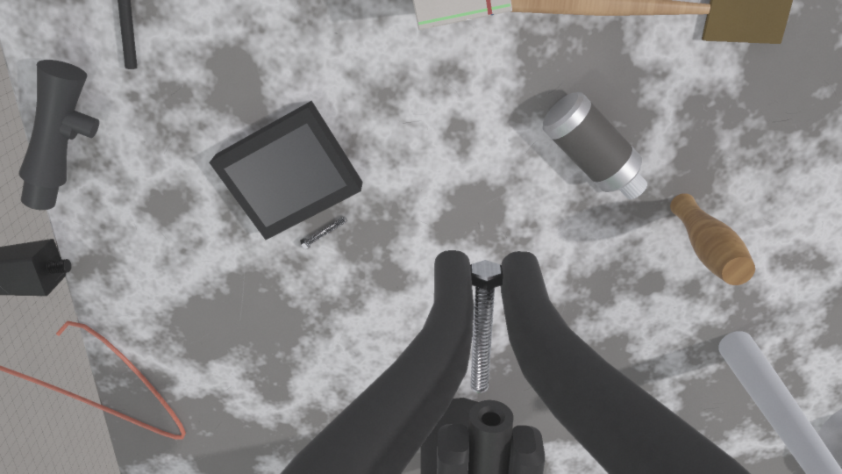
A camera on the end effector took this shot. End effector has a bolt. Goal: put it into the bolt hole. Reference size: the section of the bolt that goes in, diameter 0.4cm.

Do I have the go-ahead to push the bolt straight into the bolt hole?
No. Shift the bolt 3.0 mm to the right. Then push it straight in.
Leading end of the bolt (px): [479, 387]
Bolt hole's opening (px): [491, 415]
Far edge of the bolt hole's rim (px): [491, 409]
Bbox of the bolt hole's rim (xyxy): [481, 408, 500, 423]
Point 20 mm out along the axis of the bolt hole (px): [496, 346]
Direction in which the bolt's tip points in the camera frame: [0.00, 0.86, 0.51]
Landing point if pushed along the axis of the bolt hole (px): [477, 414]
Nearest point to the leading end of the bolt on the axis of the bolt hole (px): [493, 388]
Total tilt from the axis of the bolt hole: 1°
